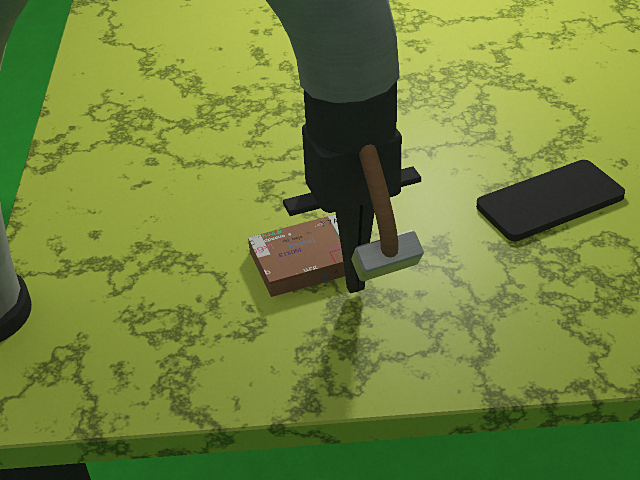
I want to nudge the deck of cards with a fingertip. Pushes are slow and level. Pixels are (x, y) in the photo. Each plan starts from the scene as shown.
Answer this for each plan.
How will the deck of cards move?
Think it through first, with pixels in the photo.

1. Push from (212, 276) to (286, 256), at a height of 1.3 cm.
Center of mass: (307, 253)
The line of the push goes through the center of mass.
That leaves almost no lever to turn it.
Answer: It slides along with almost no turn.

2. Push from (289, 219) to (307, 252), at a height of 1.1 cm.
Center of mass: (307, 253)
Looking along the push, its line passes 0.1 cm left of the center of mass.
That leaves almost no lever to turn it.
Answer: It slides along with almost no turn.

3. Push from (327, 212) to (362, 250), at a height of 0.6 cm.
Center of mass: (307, 253)
Looking along the push, its line passes 4.9 cm left of the center of mass.
Pushing on the left turns it clockwise.
Answer: It slides, and turns clockwise by about 40° (seen from above).
